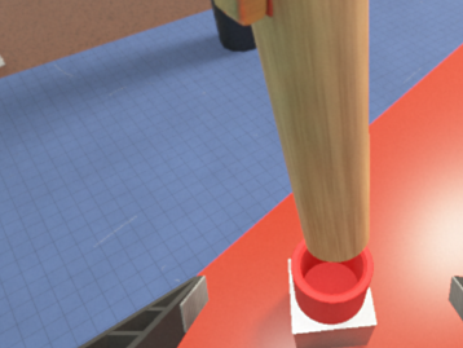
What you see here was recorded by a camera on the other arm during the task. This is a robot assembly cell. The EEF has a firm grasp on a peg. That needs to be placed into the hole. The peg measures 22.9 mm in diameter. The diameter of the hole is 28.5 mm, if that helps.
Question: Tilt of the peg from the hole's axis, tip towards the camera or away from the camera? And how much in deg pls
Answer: towards, 6 degrees

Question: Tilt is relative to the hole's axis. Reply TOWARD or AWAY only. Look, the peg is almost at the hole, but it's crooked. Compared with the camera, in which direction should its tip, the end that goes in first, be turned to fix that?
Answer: AWAY

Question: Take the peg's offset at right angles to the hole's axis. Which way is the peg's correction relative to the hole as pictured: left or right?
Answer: Left

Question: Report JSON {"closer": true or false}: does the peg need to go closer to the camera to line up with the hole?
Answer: {"closer": false}

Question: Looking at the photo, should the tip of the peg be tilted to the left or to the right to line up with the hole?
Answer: To the left.

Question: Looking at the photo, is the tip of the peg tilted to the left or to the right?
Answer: To the right.

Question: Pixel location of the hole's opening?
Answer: [332, 263]

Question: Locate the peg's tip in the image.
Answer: [336, 235]

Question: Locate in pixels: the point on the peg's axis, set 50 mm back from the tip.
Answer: [320, 101]

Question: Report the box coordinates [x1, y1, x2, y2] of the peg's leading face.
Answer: [304, 211, 369, 262]

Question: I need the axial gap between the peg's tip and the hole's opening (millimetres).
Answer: 32.1 mm

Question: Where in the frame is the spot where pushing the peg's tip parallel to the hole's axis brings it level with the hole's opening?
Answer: [333, 276]

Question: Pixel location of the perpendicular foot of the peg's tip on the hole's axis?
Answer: [335, 221]

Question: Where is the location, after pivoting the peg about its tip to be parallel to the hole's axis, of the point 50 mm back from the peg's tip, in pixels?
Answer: [346, 114]
